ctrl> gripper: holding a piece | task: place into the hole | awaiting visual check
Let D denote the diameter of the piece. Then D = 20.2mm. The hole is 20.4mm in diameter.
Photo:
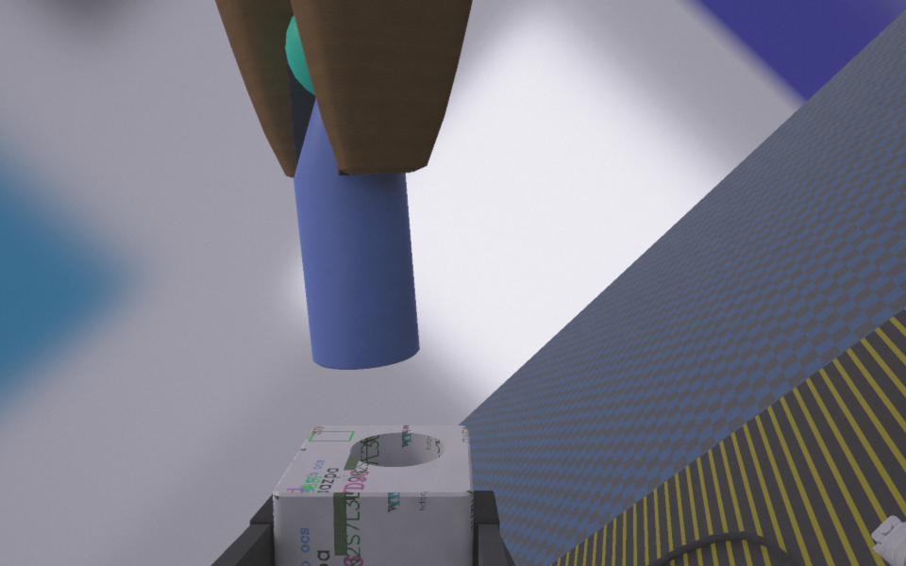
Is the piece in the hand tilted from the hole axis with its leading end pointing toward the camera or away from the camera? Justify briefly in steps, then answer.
If it were straight, the piece would be seen about 78° from end-on
It's seen about 75° from end-on
Its rear end leans 78 - 75 = 3° toward the camera, so its leading end points away from the camera
So: Away

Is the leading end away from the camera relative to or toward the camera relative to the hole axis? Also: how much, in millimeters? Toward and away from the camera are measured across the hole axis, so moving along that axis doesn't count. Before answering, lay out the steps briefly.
Leading end at [366, 354], hole at [398, 448]
Gap along the axis ≈ 23.8 mm
Pushed straight in, it lands at [368, 475]
Its miss has a component of 25.7 px toward the camera
Scale that way ≈ 1.86 px/mm
Offset = 25.7 / 1.86 = 13.8 mm
So: 13.8 mm toward

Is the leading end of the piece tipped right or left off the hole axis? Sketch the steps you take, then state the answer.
Leading end at [366, 354]
30 mm back along its center line: [352, 195]
If it were straight, that would be at [364, 195]
The difference has a component of 12.3 px left
At about 5.51 px/mm, that's 12.3 / 5.51 = 2.2 mm
Its rear end leans asin(2.2 / 30) = 4° that way, so its leading end points right
So: Right

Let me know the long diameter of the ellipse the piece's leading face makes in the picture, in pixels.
102

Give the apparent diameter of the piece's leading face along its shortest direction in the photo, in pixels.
26

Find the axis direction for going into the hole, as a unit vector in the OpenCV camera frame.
[0.00, 0.99, 0.11]

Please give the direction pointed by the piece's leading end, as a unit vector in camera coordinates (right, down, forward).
[0.07, 0.99, 0.16]

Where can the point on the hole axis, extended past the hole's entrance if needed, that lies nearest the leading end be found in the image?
[397, 339]

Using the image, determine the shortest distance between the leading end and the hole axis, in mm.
15.1

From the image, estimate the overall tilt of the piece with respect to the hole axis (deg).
5
